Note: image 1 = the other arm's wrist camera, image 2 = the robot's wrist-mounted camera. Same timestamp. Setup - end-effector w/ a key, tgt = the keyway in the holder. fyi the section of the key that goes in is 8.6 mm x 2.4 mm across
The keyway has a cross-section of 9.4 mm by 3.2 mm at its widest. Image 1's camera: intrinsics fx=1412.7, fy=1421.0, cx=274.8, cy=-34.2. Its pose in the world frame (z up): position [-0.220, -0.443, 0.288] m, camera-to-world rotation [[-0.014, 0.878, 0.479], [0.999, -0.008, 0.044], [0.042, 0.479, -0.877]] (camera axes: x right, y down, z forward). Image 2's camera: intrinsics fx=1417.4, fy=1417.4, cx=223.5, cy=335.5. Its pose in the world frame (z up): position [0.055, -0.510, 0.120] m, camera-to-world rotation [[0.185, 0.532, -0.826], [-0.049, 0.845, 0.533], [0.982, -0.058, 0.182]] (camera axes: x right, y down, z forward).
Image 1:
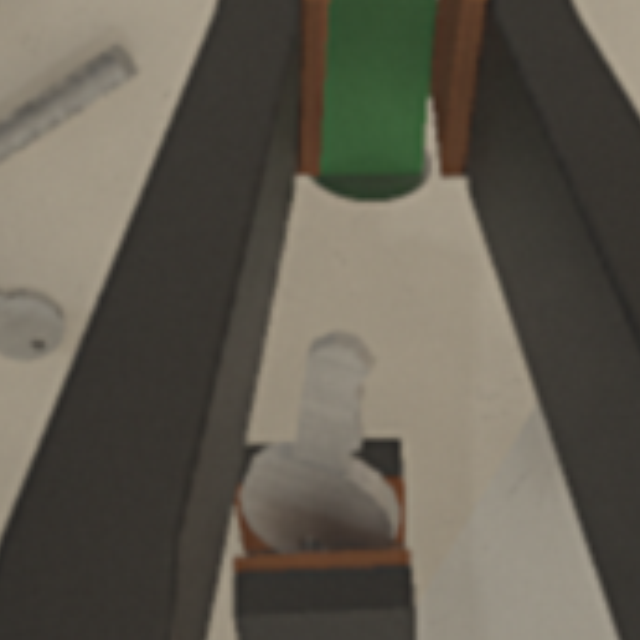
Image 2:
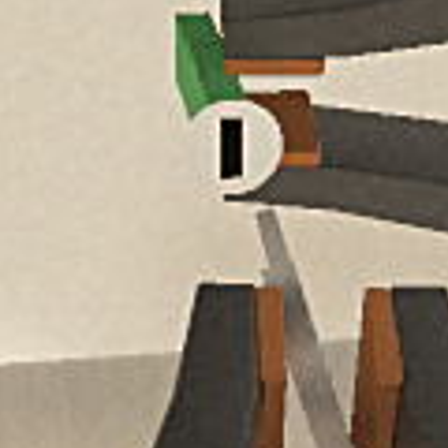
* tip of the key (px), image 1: (346, 340)
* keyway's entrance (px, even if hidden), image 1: (367, 160)
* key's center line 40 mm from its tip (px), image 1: (314, 537)
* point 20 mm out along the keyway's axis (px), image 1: (359, 293)
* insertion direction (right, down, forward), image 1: [0.02, -0.86, -0.50]
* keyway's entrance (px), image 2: (231, 148)
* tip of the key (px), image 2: (271, 230)
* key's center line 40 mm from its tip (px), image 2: (318, 396)
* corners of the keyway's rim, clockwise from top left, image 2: (220, 118), (242, 116), (242, 177), (220, 179)
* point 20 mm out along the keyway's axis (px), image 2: (256, 213)
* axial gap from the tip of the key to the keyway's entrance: 27.0 mm
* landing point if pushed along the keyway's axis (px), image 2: (235, 139)
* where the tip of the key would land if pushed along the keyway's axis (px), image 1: (356, 163)
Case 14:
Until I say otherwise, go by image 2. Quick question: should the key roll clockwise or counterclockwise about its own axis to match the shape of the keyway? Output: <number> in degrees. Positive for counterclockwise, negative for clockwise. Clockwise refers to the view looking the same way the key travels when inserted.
-18
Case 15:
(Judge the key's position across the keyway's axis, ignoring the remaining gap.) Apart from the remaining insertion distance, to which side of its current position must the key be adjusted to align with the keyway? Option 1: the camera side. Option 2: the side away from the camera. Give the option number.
2
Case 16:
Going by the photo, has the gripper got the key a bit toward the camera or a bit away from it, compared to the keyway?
A bit toward the camera, 1.0 mm.
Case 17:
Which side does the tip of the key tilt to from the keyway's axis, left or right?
right
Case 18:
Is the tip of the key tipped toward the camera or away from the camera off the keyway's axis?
away
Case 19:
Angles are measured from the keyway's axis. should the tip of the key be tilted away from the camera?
no
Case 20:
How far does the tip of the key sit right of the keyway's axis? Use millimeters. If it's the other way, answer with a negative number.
1.0
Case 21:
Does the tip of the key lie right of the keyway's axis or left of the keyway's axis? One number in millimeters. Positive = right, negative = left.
1.0
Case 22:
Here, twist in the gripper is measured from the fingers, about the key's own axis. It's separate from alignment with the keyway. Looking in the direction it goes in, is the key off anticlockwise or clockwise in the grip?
anticlockwise
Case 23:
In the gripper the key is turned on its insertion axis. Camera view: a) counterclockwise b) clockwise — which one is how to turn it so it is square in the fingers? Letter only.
b
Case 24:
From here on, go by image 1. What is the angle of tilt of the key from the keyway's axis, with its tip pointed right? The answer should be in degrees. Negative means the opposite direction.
4
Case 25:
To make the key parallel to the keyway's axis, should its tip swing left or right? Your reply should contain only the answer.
left
